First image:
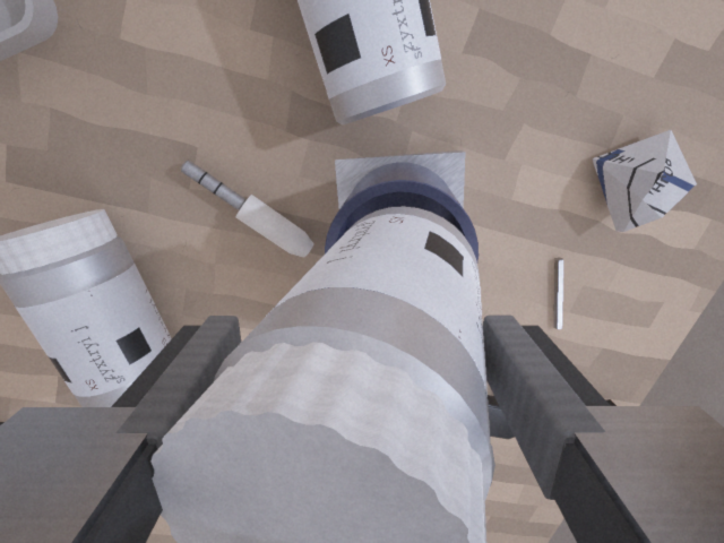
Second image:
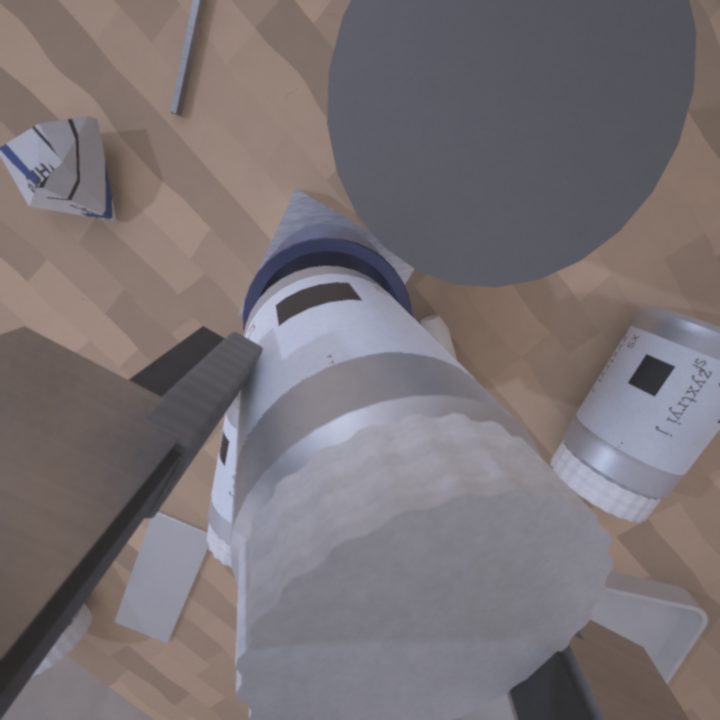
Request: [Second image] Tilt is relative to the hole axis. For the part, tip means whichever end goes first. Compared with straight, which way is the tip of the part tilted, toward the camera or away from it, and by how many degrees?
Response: Toward the camera, 3.4°
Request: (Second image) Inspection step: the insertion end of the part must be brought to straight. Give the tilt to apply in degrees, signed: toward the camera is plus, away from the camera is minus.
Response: -3.4°
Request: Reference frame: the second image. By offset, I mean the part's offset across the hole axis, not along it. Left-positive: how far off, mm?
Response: 1 mm
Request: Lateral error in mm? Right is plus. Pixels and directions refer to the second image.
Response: -1 mm
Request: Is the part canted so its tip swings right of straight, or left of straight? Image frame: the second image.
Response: Left
